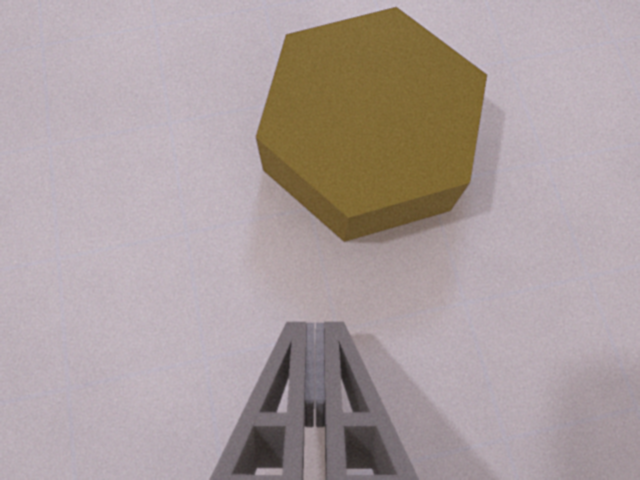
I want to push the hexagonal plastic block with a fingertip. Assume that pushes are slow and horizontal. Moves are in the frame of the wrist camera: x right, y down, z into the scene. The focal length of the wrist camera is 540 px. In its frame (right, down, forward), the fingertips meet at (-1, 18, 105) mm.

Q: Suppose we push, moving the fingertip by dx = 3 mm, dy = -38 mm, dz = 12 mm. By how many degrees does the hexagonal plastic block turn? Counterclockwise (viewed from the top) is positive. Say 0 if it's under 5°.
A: -7
